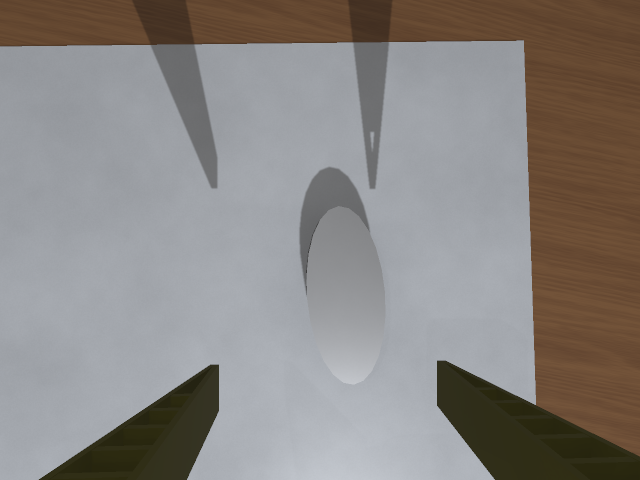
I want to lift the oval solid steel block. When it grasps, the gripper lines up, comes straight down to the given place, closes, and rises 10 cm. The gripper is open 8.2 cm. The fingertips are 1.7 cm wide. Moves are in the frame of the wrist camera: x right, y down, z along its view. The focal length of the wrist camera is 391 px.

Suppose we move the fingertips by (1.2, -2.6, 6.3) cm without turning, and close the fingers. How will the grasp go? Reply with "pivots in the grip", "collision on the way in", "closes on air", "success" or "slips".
closes on air

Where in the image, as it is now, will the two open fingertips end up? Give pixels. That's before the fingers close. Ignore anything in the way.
(272, 293) and (424, 291)

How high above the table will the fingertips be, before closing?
2.7 cm

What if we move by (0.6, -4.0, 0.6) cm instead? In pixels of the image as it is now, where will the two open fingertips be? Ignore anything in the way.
(238, 277) and (448, 275)

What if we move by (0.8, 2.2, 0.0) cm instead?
(240, 447) and (457, 441)

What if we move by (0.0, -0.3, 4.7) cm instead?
(243, 345) and (409, 342)

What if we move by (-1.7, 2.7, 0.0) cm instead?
(174, 460) and (393, 454)
